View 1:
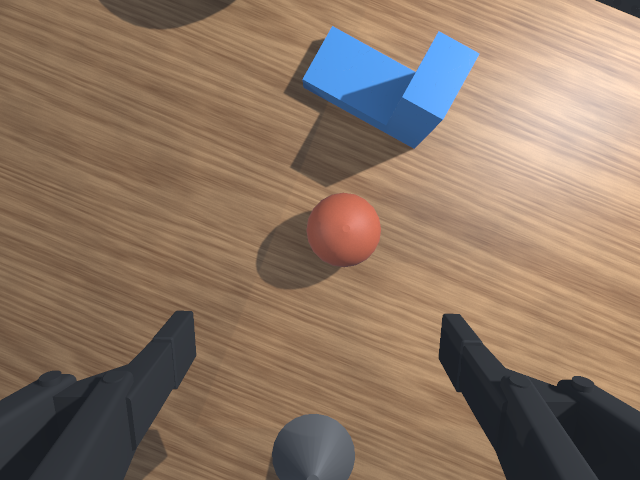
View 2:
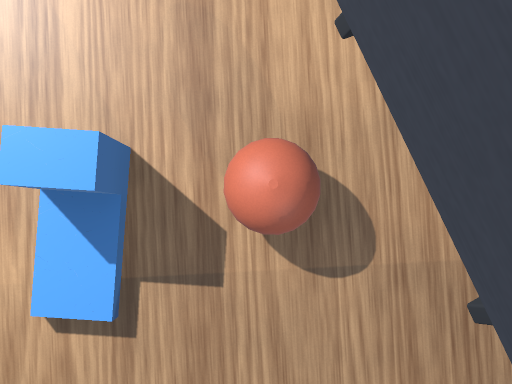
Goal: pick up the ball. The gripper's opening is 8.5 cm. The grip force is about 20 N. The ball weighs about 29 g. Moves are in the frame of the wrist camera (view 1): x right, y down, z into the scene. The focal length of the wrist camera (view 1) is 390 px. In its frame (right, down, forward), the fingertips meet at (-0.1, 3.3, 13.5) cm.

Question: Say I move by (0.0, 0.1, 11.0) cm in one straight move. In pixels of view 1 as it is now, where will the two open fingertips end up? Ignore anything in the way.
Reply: (250, 293) and (385, 295)

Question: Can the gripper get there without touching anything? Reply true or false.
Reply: true

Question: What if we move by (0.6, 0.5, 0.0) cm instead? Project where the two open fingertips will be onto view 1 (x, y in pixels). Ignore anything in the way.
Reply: (213, 348) and (458, 351)

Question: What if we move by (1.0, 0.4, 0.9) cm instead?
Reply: (231, 340) and (460, 342)

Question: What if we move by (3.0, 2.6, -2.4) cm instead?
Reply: (272, 445) and (569, 448)

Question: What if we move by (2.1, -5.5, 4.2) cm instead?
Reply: (271, 191) and (458, 193)
